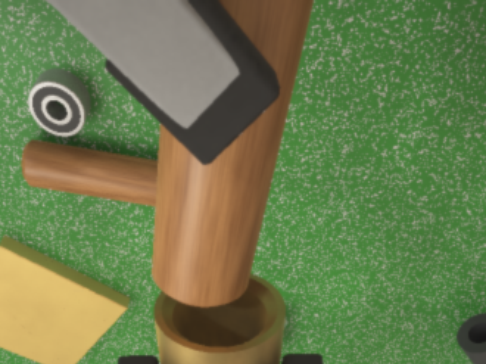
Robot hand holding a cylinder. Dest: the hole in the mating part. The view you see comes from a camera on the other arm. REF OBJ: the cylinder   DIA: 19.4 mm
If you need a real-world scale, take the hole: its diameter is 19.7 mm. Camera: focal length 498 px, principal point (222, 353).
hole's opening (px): (219, 306)
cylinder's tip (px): (199, 282)
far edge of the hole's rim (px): (218, 278)
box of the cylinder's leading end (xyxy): [161, 259, 236, 307]
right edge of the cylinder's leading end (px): (236, 285)
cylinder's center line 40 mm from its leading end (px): (230, 65)
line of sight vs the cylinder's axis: 52°
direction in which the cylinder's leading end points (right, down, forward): [-0.15, 0.69, 0.71]
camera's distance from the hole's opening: 10.2 cm
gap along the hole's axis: 3.8 mm
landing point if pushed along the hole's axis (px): (200, 296)
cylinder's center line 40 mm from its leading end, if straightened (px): (189, 60)

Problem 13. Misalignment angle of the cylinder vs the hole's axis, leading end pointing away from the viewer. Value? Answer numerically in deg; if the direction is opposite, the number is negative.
1

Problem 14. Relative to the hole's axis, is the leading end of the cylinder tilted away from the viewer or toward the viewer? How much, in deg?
away, 1°

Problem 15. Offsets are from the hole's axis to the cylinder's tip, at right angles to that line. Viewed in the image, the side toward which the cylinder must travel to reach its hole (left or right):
Right

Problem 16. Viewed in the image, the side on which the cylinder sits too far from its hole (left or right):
Left

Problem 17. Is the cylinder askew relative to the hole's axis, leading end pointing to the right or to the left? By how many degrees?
left, 9°

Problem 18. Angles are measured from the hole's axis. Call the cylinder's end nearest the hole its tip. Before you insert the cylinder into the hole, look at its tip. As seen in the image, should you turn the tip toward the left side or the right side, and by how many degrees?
The right side, 9 degrees

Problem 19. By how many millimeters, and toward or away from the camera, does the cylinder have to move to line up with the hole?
3.4 mm toward the camera.
